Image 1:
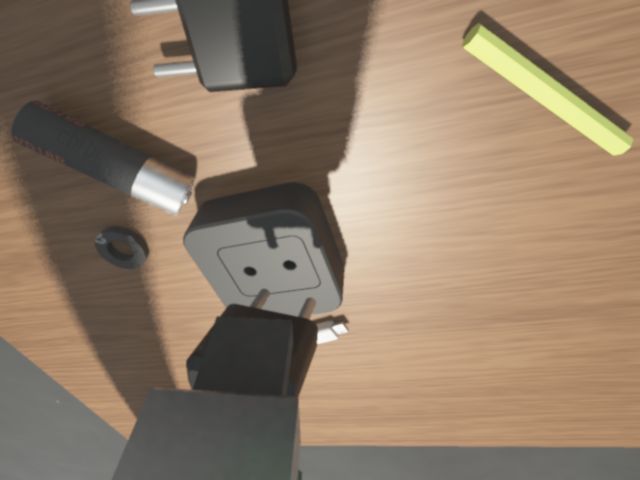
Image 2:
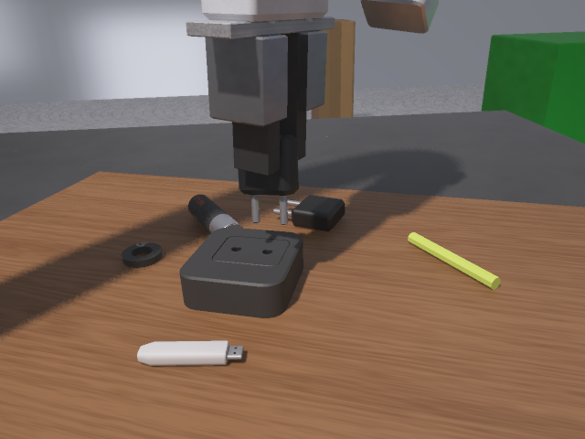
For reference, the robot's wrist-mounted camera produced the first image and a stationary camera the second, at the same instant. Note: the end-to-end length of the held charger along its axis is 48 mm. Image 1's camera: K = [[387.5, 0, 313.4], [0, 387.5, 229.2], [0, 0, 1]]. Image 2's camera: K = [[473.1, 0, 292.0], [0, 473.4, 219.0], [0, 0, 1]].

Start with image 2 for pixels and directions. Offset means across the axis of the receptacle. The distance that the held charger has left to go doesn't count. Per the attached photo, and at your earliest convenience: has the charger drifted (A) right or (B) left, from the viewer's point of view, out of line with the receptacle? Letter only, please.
A

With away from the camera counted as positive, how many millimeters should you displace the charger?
3.8 mm

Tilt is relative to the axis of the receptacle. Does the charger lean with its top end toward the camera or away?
away

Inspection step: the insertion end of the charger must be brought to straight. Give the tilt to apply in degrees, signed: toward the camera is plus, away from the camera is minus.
-16°

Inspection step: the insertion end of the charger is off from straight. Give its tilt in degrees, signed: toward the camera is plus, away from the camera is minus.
16°
